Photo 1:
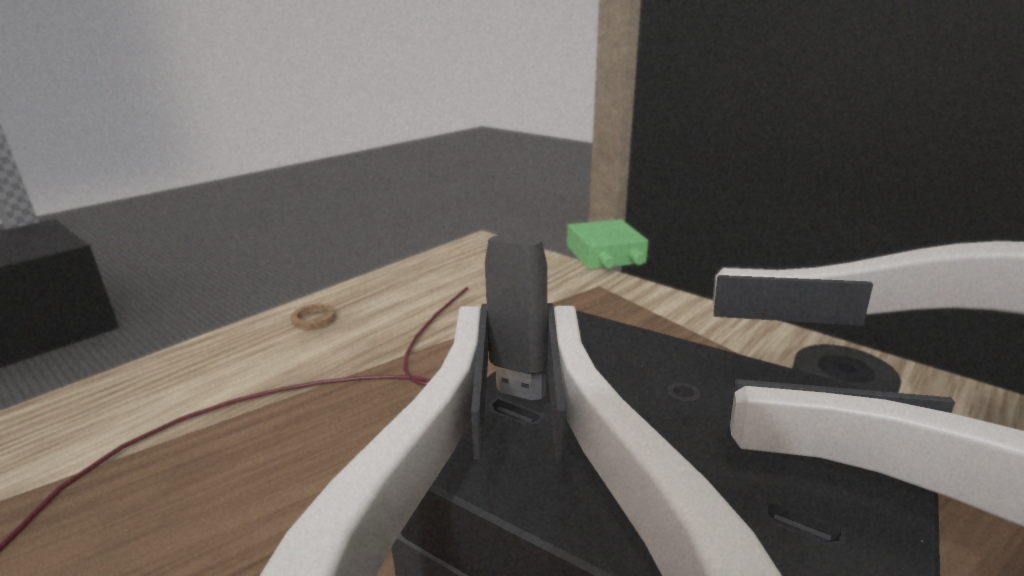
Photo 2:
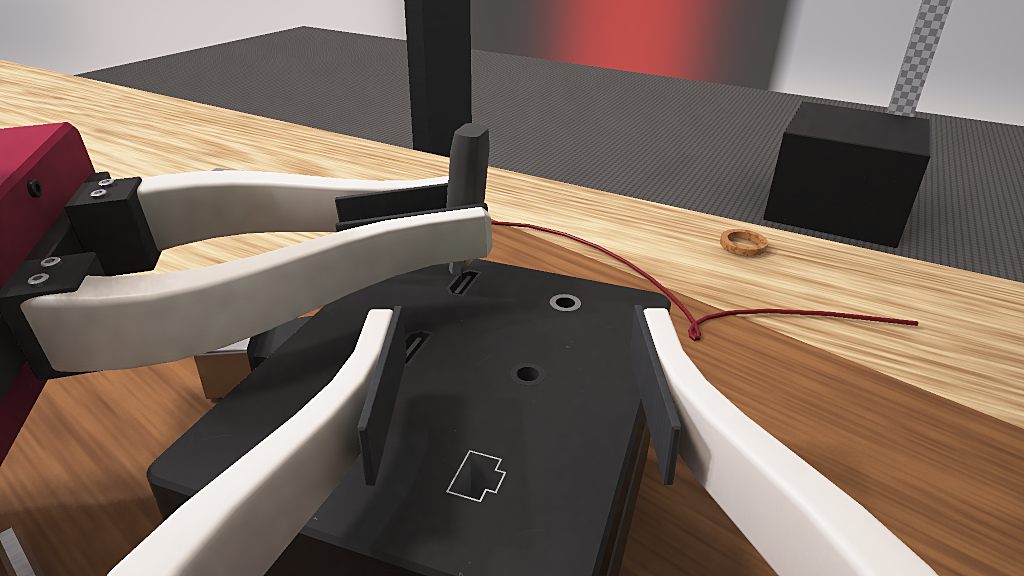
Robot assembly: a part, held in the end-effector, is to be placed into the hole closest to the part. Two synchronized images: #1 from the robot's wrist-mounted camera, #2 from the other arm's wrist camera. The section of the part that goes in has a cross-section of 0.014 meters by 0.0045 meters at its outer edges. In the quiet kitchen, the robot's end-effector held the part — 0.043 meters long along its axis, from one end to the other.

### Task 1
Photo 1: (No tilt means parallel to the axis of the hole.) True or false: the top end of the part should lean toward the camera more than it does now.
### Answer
True
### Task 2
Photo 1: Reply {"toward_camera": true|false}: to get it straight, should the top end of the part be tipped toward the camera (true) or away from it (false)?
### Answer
{"toward_camera": true}
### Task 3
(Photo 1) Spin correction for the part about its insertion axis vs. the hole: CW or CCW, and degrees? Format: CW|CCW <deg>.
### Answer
CW 4.0
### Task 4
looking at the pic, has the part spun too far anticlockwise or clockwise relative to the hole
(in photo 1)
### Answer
anticlockwise
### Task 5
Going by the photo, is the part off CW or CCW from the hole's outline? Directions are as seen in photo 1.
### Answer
It's off 4.0° CCW.
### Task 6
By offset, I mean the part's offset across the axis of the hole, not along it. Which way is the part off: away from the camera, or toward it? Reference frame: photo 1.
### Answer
toward
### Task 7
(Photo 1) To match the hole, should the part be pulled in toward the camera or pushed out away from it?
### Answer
Pushed out
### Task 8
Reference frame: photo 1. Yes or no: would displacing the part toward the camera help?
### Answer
No
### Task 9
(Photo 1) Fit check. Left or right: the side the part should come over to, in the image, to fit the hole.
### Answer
Left
